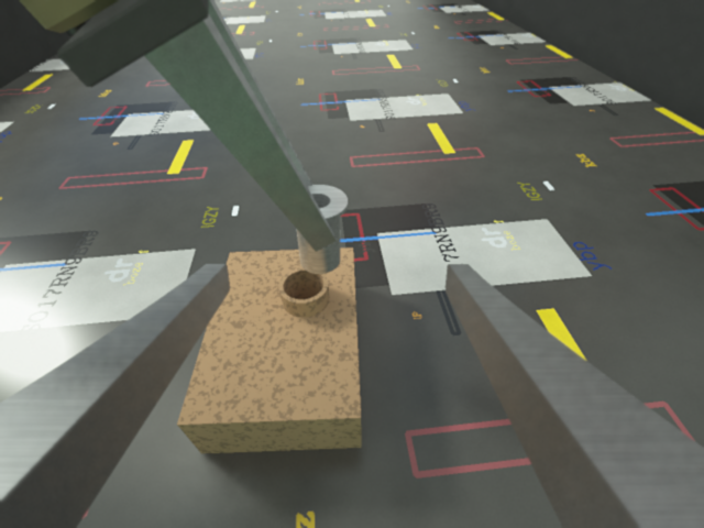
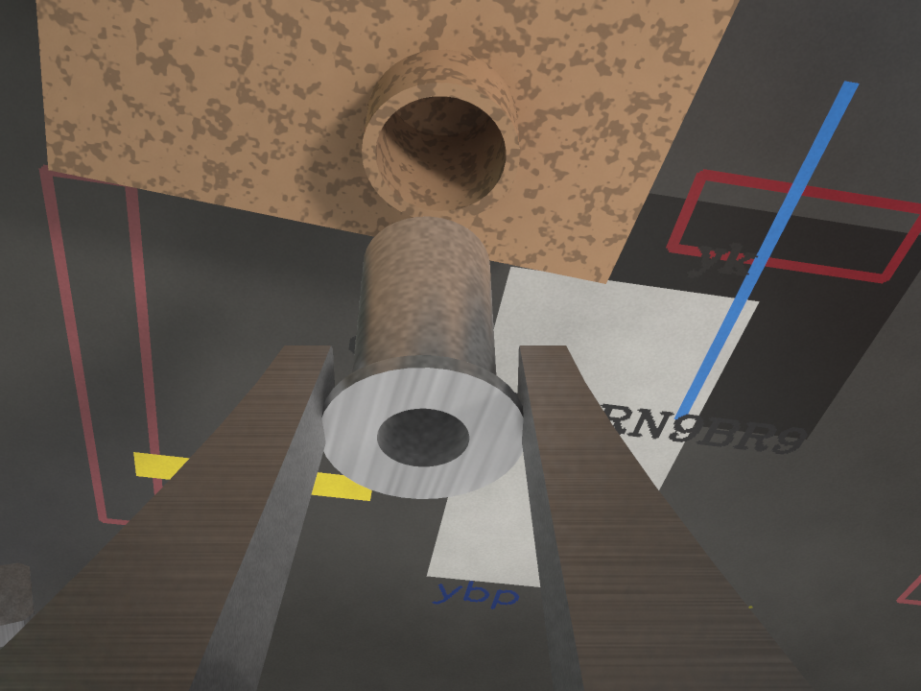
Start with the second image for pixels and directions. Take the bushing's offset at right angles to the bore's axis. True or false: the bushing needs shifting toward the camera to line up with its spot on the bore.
True

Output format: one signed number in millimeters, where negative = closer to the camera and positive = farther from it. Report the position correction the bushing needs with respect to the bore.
-9.6

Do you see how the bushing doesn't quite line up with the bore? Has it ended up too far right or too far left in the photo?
It's ended up too far left.

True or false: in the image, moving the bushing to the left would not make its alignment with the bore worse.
False

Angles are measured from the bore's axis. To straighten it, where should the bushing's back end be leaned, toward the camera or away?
It should be leaned toward the camera.

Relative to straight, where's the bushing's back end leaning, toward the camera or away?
It's leaning away from the camera.

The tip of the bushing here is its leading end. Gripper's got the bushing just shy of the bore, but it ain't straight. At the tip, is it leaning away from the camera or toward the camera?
Toward
